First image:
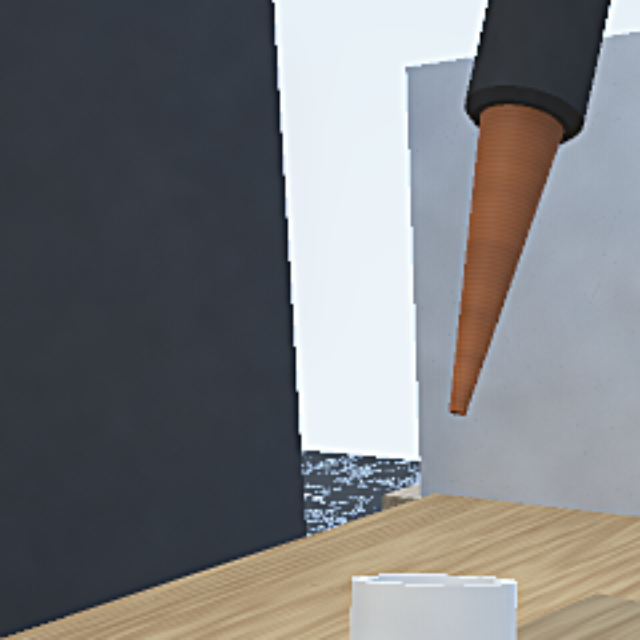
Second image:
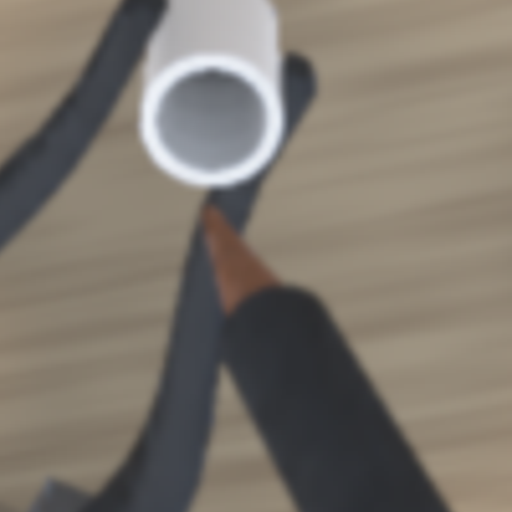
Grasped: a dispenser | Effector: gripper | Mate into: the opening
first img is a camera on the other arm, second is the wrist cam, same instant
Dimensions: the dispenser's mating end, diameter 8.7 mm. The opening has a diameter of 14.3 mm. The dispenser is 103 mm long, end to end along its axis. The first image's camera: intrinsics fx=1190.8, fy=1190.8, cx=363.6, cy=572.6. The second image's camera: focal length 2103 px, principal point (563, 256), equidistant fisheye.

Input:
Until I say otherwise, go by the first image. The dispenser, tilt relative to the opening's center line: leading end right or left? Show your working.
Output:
Leading end at (457, 413)
30 mm back along its center line: (520, 129)
If it were straight, that would be at (463, 110)
The difference has a component of 58.8 px right
At about 9.95 px/mm, that's 58.8 / 9.95 = 5.9 mm
Its rear end leans asin(5.9 / 30) = 11° that way, so its leading end points left
So: Left
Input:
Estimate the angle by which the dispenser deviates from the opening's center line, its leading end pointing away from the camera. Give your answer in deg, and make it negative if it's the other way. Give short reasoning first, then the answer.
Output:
If it were straight, the dispenser would be seen about 94° from end-on
It's seen about 101° from end-on
Its rear end leans 101 - 94 = 7° away from the camera, so its leading end points towards the camera
So: -7
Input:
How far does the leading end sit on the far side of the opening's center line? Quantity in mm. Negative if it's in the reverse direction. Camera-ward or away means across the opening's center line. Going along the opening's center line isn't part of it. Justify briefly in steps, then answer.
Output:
The first image: leading end at (457, 413), opening at (434, 579)
The second image: leading end at (208, 212), opening at (211, 120)
Let g be the gap along the axis, d the offset away from the first image's camera, and s the offset to the right in the first image
s ≈ 2.1 mm
In the first image it looks 16.9 mm out along the axis: 1.0 g + 0.06 d = 16.9
In the second image it looks 10.7 mm out along the axis: 0.39 g - 0.8 d + 0.47 s = 10.7
Solving: g = 17.1 mm, d = -3.8 mm
So: -3.8
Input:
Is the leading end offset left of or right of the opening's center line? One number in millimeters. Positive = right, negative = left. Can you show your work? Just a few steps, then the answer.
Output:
Leading end at (457, 413), opening at (434, 579)
Gap along the axis ≈ 17.2 mm
Pushed straight in, it lands at (454, 582)
Its miss has a component of 19.9 px right
Scale that way ≈ 9.67 px/mm
Offset = 19.9 / 9.67 = 2.1 mm
So: 2.1
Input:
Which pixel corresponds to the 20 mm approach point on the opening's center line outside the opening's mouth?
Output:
(437, 388)
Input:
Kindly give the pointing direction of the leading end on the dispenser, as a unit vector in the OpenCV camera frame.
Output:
[-0.22, 0.97, -0.05]
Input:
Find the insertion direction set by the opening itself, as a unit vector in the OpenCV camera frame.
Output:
[-0.02, 1.00, 0.06]
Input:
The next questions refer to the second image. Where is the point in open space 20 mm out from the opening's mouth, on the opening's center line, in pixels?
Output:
(210, 188)
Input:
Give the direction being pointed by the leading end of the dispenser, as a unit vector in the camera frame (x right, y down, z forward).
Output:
[-0.37, -0.43, 0.82]
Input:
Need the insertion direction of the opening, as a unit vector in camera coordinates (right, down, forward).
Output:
[-0.14, -0.45, 0.88]
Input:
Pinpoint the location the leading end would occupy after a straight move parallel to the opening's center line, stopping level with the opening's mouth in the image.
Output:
(209, 153)
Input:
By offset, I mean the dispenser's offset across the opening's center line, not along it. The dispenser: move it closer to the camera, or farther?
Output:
Closer
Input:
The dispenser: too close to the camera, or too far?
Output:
Too far
